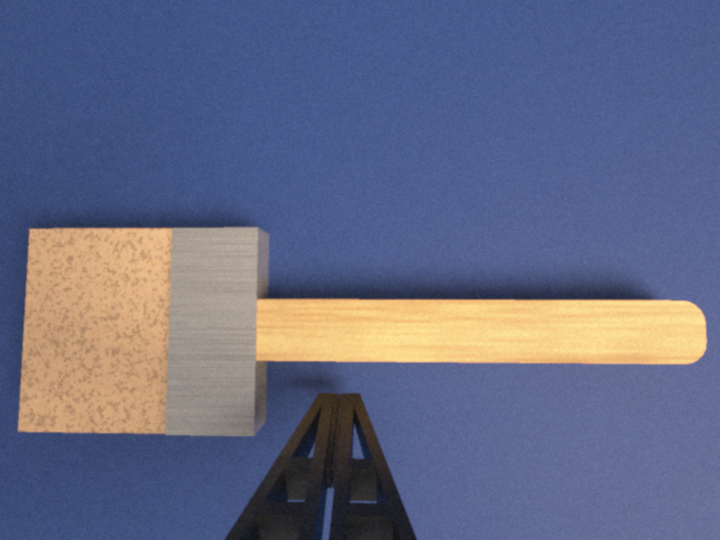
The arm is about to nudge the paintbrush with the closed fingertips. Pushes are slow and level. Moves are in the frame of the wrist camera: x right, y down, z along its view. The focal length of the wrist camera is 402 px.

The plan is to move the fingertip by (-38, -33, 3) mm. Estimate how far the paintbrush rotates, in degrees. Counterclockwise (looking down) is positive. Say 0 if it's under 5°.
0
